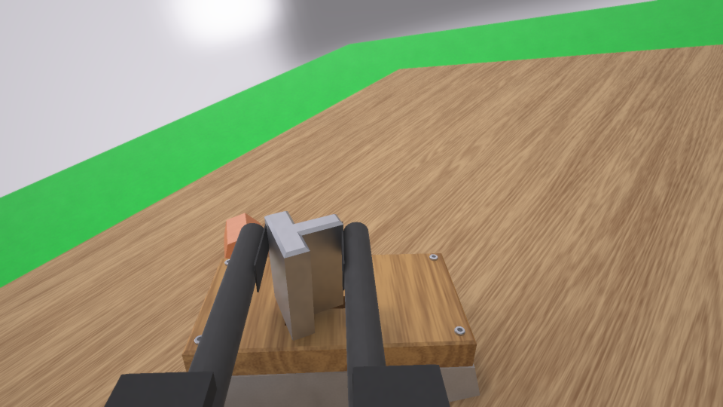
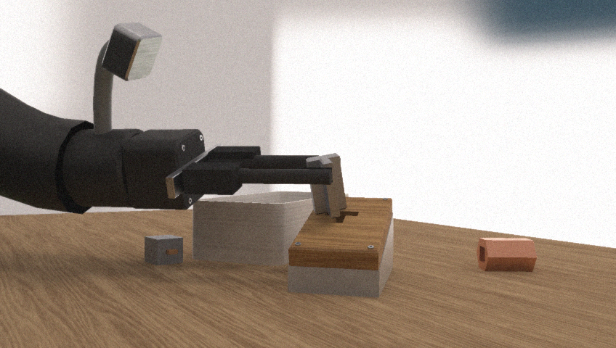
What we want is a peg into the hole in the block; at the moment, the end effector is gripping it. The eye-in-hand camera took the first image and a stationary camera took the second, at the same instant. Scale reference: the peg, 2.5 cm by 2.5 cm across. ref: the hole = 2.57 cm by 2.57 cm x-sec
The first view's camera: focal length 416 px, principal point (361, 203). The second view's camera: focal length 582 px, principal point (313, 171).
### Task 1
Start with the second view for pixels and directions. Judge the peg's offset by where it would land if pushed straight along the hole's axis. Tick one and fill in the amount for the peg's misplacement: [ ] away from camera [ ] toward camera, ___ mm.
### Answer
Away from camera, 2.9 mm
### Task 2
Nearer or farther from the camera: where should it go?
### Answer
nearer
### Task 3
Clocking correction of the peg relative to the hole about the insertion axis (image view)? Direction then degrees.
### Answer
CW 22 deg
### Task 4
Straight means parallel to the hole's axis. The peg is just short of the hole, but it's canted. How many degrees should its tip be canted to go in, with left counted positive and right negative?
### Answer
+6°
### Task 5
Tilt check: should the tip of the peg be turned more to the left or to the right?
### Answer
left
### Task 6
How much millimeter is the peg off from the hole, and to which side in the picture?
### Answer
5.7 mm to the left
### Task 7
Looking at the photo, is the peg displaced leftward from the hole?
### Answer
Yes
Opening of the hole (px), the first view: (317, 303)
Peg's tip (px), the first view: (312, 309)
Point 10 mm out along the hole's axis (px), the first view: (316, 284)
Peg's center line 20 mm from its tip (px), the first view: (310, 274)
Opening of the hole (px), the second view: (340, 216)
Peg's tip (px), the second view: (332, 213)
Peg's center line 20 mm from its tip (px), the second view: (328, 189)
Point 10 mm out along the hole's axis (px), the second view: (339, 204)
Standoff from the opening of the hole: 0.0019 m
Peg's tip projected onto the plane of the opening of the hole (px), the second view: (332, 215)
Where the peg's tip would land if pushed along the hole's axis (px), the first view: (312, 313)
